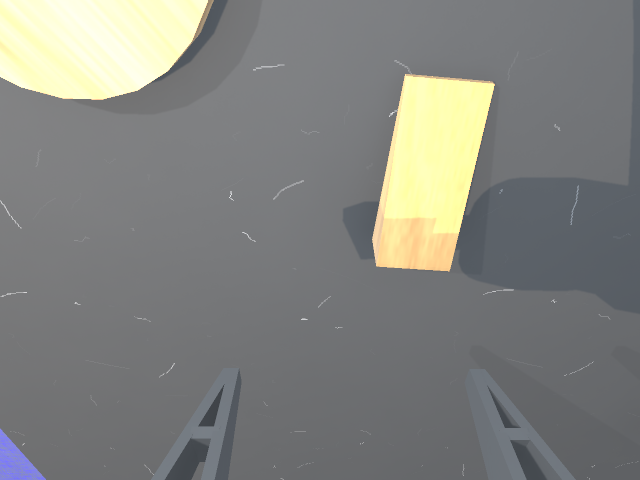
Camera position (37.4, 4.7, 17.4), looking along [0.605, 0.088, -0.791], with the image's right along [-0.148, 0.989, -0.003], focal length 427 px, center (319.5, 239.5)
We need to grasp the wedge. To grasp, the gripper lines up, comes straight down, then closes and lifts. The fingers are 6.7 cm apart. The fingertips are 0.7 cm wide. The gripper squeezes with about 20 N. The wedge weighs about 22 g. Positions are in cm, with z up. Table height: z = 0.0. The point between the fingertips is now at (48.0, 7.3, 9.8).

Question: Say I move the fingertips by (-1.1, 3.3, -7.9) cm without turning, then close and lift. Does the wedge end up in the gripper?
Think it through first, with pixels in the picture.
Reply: Open fingertips: (345, 209) and (500, 209)
Their height above the table: 1.9 cm
Way in: clear.
Between the pads: nothing. They close 0.4 cm short of it.
Answer: No

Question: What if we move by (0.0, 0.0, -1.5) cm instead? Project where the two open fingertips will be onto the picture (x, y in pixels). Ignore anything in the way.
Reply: (247, 333) and (454, 334)

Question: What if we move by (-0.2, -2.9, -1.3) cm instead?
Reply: (153, 324) and (368, 325)

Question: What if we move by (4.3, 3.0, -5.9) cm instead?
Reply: (318, 326) and (460, 327)
